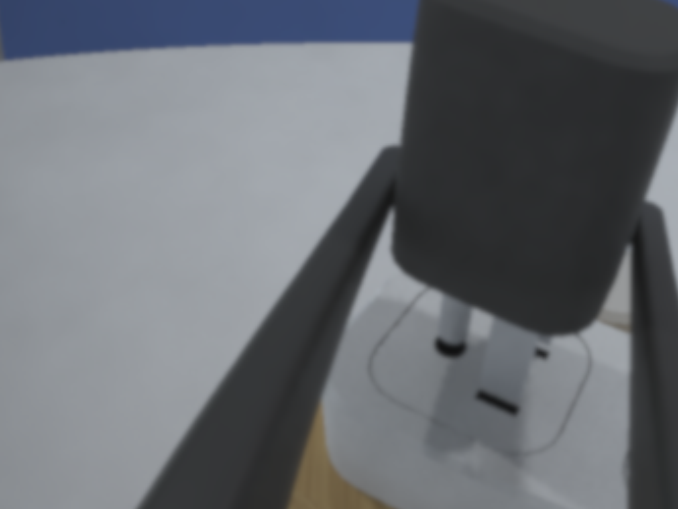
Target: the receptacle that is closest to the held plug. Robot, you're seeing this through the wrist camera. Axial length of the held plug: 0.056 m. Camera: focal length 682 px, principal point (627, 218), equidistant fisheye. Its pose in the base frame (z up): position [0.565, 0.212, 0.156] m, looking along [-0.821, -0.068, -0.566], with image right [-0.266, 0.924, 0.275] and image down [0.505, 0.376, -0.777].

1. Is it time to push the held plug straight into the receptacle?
Yes. It's lined up and straight, so slide it straight in.
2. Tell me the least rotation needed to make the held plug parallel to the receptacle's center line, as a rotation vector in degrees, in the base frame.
[0, 0, 0]
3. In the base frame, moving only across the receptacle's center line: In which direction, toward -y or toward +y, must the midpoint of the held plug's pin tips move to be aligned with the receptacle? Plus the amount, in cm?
0.00 cm
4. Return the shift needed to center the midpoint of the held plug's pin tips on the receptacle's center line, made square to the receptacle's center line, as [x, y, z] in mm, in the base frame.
[0.2, 0.0, 0.0]
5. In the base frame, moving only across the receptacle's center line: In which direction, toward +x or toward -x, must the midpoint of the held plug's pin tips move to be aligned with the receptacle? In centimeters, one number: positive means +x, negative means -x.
0.02
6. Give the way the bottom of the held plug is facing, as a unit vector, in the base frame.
[0.00, 0.00, -1.00]
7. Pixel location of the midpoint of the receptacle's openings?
(483, 360)
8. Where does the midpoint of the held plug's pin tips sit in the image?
(486, 349)
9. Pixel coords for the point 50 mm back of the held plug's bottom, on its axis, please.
(555, 47)
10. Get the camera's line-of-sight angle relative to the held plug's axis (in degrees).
42 degrees
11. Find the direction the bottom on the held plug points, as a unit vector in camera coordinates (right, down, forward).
[-0.27, 0.78, 0.57]
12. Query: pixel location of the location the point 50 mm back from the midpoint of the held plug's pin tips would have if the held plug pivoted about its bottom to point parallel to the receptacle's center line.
(556, 47)
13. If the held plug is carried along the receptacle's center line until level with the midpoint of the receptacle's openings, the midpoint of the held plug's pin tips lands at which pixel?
(484, 359)
